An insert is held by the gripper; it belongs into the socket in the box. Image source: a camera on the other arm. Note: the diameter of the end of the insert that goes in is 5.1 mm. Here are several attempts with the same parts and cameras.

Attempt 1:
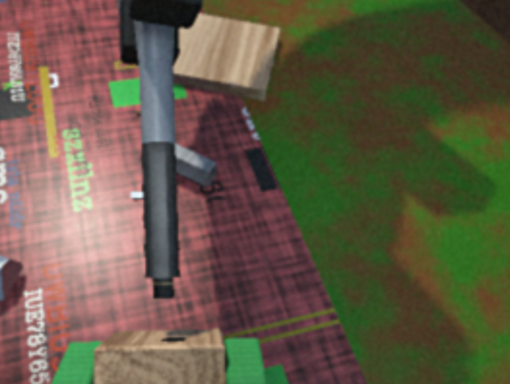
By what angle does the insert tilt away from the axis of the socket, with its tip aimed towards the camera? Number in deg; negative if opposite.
1
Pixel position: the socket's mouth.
(174, 339)
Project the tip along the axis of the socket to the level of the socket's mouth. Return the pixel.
(164, 338)
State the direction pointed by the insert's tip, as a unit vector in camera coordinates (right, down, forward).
[0.04, 1.00, -0.02]

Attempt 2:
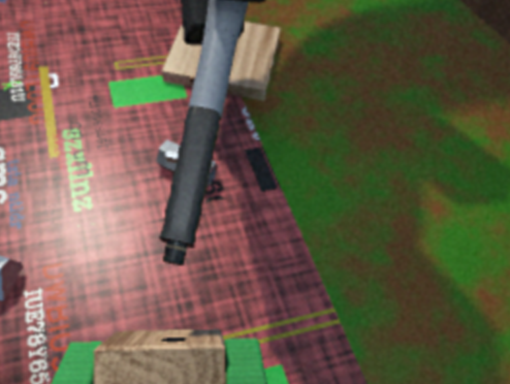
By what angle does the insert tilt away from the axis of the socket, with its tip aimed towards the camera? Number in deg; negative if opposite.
5
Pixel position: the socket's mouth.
(174, 339)
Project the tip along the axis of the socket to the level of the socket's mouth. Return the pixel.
(174, 340)
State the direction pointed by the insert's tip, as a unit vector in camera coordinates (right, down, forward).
[-0.20, 0.97, -0.10]
